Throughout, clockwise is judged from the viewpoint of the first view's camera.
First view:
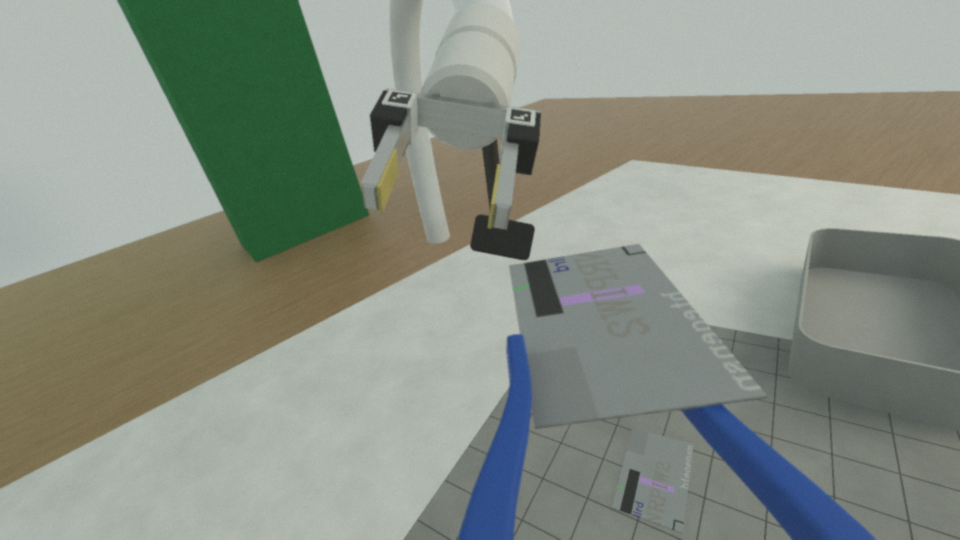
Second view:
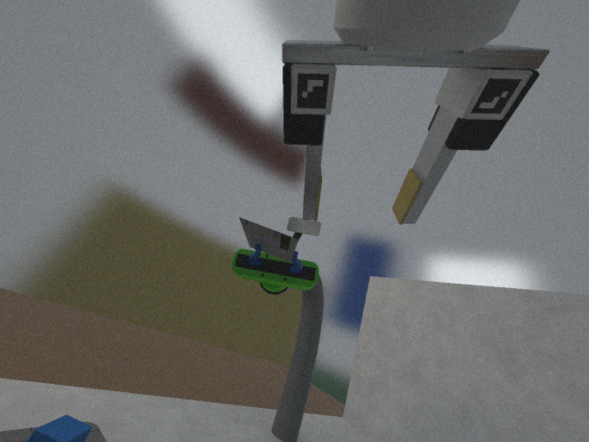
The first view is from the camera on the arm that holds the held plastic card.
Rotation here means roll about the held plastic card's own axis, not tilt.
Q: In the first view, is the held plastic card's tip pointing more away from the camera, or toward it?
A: Away

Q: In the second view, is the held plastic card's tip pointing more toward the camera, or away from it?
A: Toward

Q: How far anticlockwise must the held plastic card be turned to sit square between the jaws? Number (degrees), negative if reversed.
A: -10.6

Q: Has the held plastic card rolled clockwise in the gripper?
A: No
